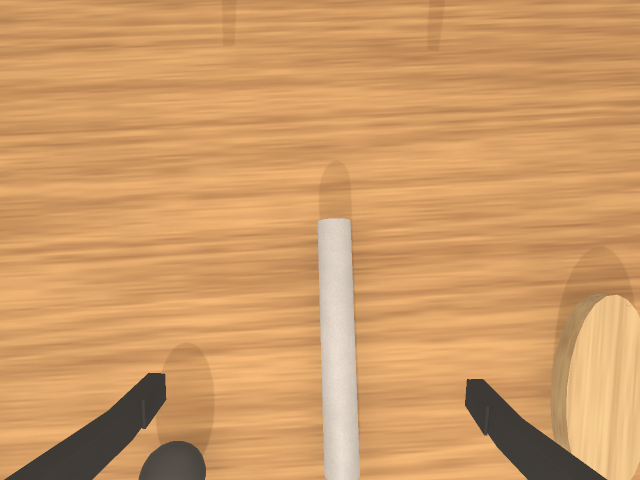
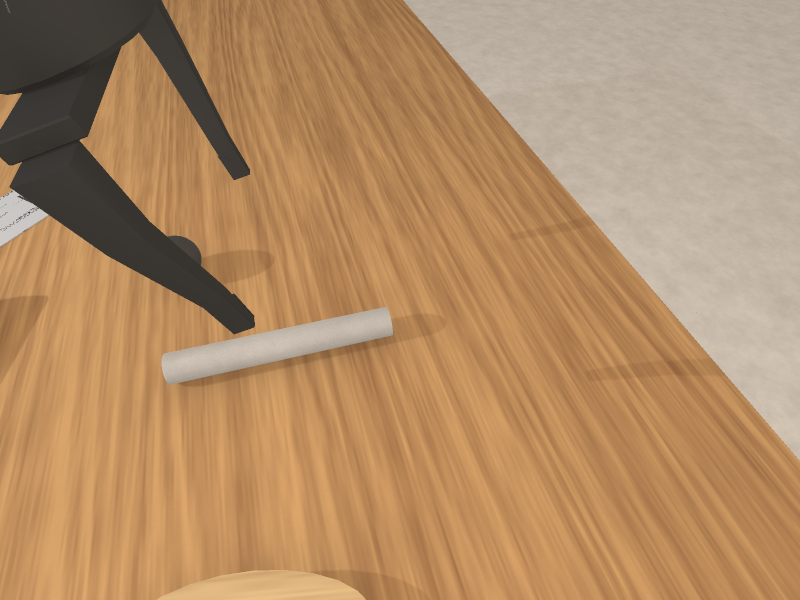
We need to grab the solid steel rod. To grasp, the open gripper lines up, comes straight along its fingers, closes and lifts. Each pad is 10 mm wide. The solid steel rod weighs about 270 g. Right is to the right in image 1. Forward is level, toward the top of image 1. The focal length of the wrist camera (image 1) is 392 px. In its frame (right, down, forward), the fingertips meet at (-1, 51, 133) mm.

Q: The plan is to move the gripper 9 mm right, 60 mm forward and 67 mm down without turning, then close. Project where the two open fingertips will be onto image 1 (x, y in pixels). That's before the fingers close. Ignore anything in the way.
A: (237, 237) and (430, 240)

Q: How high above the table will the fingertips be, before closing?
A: 19 mm

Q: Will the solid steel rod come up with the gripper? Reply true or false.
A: false
